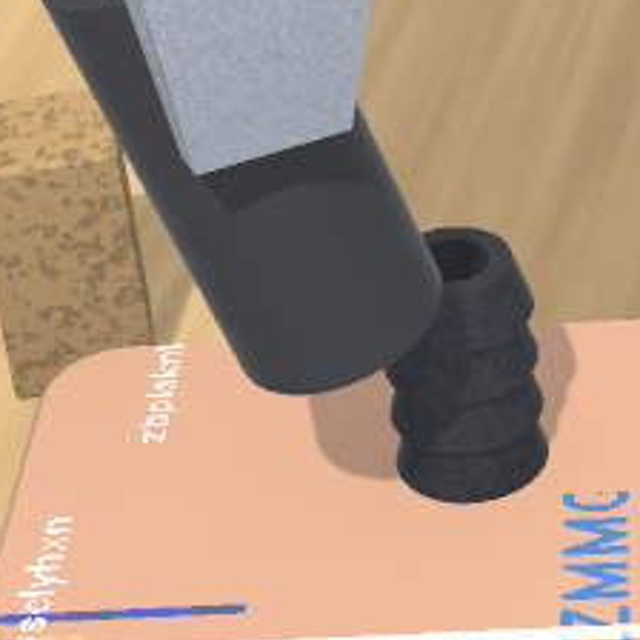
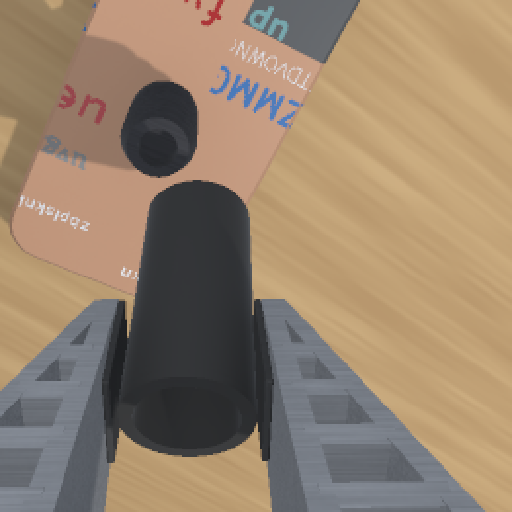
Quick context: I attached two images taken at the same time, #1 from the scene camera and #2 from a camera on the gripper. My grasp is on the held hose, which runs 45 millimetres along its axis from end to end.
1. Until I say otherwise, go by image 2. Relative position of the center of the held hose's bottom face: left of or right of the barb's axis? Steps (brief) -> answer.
Leading end at [198, 220], barb at [157, 148]
Gap along the axis ≈ 2.9 mm
Pushed straight on, it lands at [198, 214]
Its miss has a component of 46.6 px right
Scale that way ≈ 5.0 px/mm
Offset = 46.6 / 5.0 = 9.3 mm
Answer: Right
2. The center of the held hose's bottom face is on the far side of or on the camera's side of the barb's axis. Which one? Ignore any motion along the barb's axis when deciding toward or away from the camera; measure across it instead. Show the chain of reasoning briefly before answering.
Image 2: leading end at [198, 220], barb at [157, 148]
Image 1: leading end at [340, 320], barb at [449, 260]
Let g be the gap along the axis, d the offset away from image 2's camera, and s the offset to the right in image 2
s ≈ 9.3 mm
In image 2 it looks 12.6 mm out along the axis: 0.33 g + 0.94 d - 0.1 s = 12.6
In image 1 it looks -4.3 mm out along the axis: 0.84 g - 0.13 d - 0.53 s = -4.3
Solving: g = 2.8 mm, d = 13.4 mm
Answer: Far side
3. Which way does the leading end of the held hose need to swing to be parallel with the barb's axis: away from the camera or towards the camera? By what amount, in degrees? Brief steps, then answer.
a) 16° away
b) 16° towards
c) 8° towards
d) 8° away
Leading end at [198, 220]
30 mm back along its center line: [191, 338]
If it were straight, that would be at [197, 299]
The difference has a component of 42.5 px away from the camera
At about 5.24 px/mm, that's 42.5 / 5.24 = 8.1 mm
Its rear end leans asin(8.1 / 30) = 16° that way, so its leading end points towards the camera
Answer: a
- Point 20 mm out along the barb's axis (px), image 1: [429, 85]
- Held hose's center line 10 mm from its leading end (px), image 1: [300, 241]
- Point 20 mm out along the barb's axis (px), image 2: [150, 186]
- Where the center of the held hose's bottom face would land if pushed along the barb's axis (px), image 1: [344, 344]
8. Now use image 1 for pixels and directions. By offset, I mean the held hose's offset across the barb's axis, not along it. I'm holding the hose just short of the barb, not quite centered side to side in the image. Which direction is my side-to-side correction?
Rightward.
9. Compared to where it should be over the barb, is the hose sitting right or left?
left
